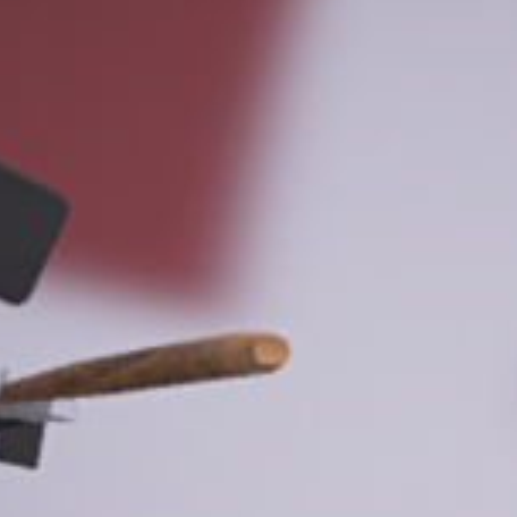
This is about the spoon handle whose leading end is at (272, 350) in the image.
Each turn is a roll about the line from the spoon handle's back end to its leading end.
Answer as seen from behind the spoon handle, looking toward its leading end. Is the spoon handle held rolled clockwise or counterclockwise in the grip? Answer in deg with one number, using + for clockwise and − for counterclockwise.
18

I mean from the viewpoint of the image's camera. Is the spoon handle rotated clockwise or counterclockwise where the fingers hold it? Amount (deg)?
18° counterclockwise

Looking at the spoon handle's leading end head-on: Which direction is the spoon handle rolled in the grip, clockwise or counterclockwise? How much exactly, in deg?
18° counterclockwise

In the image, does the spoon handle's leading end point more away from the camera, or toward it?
toward

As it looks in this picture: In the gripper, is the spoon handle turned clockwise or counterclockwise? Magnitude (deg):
18° counterclockwise
